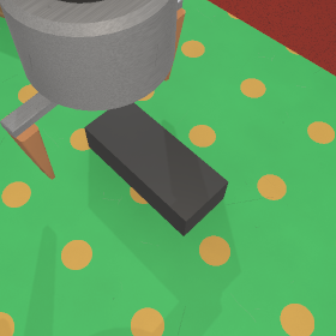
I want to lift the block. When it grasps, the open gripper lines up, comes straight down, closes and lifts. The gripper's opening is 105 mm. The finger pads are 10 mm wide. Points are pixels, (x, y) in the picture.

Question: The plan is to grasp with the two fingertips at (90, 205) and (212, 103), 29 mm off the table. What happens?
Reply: The fingers miss it, and close on air.
